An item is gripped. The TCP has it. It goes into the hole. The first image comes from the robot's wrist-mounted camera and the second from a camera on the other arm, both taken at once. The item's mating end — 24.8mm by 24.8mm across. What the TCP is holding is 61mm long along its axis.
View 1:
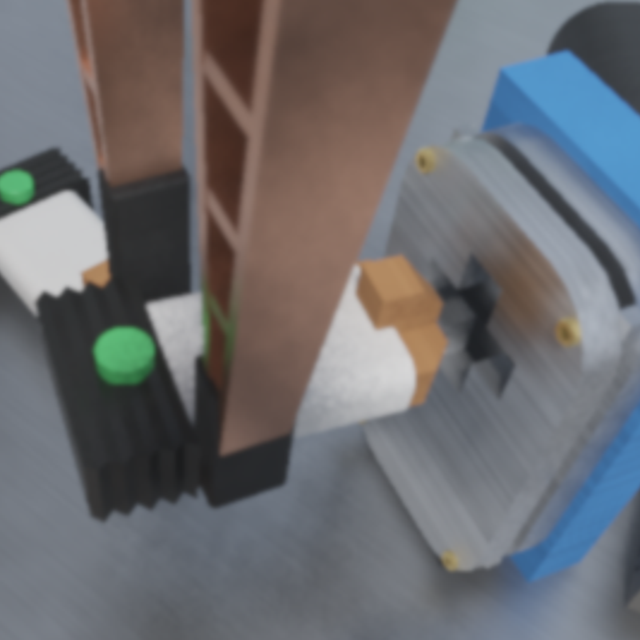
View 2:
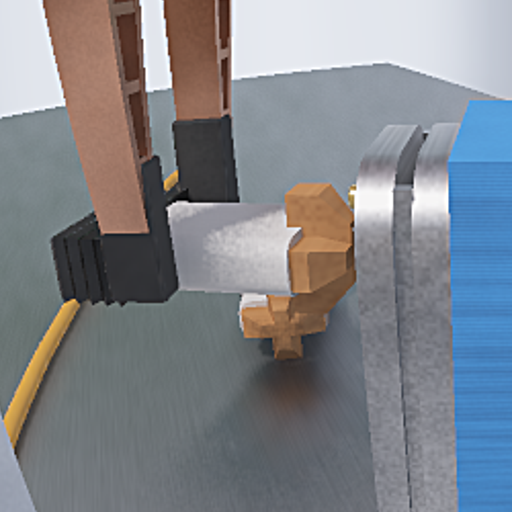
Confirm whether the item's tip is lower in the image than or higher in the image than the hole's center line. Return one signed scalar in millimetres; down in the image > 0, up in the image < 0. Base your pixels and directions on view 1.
-2.6

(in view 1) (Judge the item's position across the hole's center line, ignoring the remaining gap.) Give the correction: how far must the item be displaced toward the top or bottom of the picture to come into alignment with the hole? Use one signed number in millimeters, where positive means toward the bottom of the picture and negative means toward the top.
+2.6 mm

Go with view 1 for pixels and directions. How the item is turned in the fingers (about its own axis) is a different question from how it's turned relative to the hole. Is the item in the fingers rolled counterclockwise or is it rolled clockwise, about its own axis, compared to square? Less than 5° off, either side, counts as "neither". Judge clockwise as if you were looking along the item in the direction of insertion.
neither

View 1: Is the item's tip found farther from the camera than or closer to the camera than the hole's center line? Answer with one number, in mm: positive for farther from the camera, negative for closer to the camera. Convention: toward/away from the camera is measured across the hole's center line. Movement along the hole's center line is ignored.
0.6

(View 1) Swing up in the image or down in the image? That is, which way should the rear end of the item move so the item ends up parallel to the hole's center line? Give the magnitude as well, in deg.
4° down

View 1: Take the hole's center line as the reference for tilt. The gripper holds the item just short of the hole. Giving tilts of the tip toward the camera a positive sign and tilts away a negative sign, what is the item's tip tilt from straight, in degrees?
+2°

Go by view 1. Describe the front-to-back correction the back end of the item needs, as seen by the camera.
Leaning toward the camera

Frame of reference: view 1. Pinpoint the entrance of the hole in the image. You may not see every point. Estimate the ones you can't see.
[465, 327]

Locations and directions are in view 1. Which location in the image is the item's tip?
[427, 322]

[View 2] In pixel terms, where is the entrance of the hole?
[382, 260]

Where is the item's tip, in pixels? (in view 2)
[355, 250]

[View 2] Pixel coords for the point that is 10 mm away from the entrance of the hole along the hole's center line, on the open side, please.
[332, 259]

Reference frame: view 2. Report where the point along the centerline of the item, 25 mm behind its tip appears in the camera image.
[239, 245]

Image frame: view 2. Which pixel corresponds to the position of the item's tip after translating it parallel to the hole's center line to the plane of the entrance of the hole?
[384, 250]

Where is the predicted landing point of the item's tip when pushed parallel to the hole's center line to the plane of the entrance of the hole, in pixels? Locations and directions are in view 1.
[458, 312]

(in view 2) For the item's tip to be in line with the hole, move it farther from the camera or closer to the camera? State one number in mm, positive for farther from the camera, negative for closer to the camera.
-1.9
